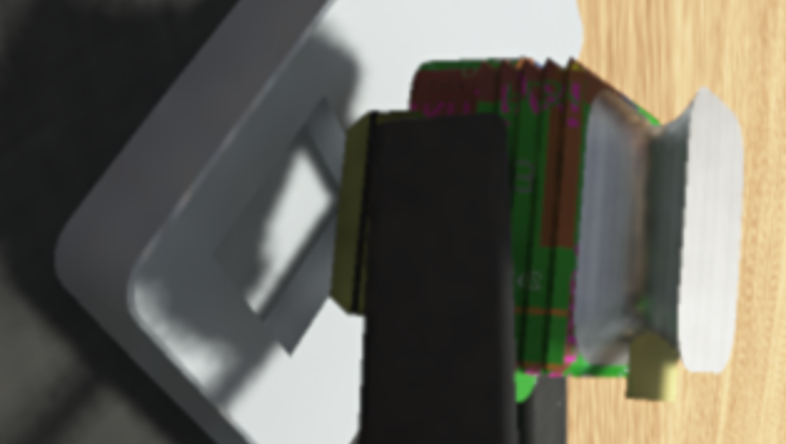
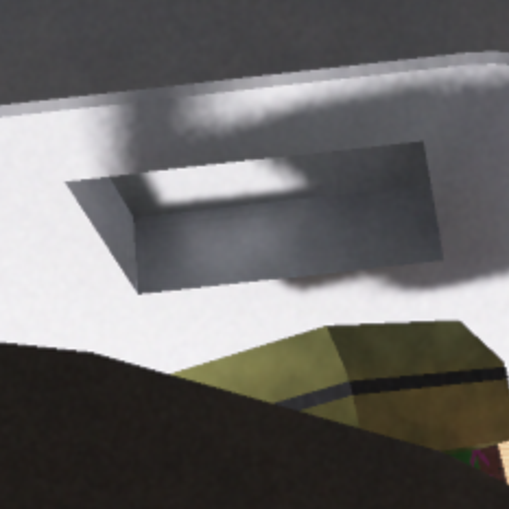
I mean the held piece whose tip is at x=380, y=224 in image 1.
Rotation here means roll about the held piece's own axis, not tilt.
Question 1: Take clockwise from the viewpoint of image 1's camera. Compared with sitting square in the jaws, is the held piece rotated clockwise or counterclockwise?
Counterclockwise
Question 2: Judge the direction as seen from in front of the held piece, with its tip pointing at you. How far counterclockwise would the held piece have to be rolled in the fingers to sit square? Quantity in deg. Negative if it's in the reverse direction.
27
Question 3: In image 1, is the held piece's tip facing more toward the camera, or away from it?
Away
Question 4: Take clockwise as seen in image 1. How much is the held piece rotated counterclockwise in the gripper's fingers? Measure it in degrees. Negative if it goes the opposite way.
27
